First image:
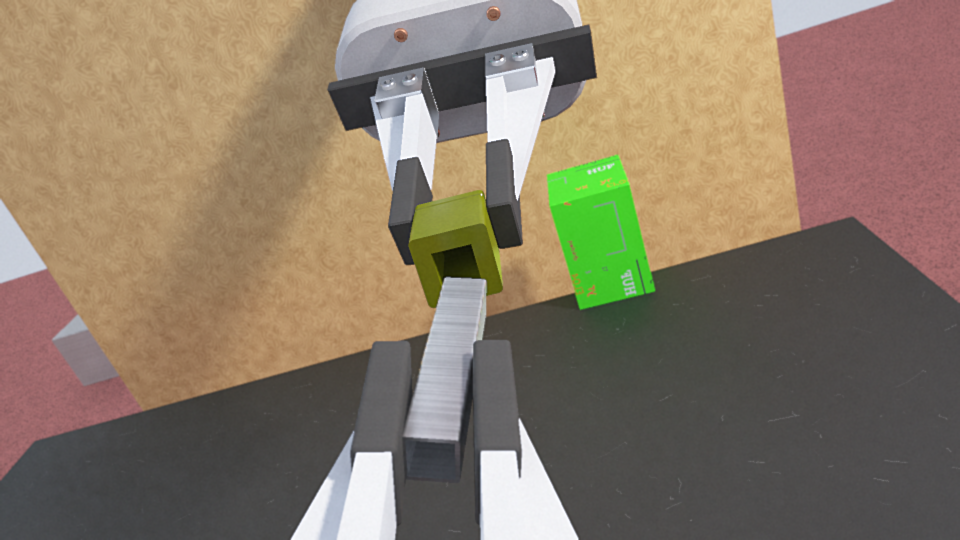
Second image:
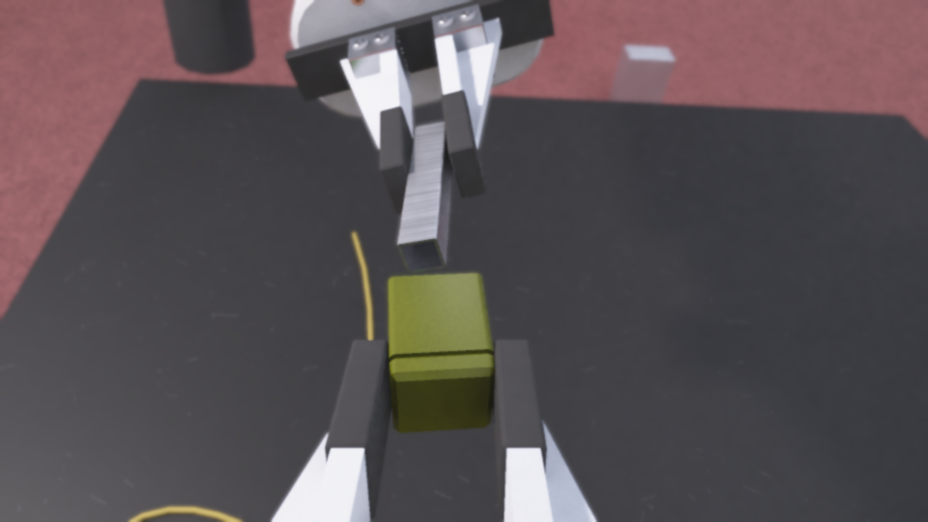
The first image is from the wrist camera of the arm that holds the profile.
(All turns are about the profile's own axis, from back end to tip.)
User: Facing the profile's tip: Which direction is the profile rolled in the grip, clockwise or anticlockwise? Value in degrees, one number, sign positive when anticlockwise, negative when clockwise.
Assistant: 0
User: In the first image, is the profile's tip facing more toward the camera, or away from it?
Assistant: away
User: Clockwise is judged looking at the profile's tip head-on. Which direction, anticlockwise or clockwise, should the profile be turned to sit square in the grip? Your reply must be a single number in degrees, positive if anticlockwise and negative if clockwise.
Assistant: 0
